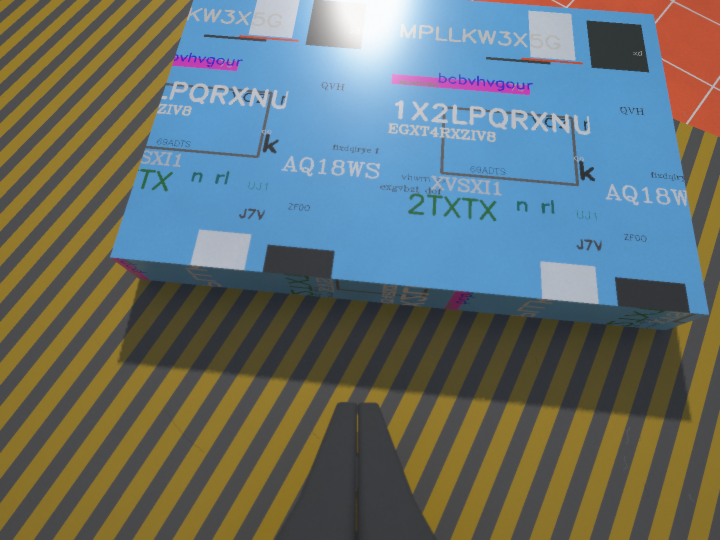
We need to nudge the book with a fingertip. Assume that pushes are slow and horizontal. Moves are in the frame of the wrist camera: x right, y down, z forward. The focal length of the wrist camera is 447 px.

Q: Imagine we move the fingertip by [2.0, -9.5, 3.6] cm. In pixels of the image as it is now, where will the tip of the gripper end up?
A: [411, 126]

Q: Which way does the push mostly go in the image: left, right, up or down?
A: up

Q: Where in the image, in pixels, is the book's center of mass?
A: [411, 139]

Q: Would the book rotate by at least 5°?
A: No.
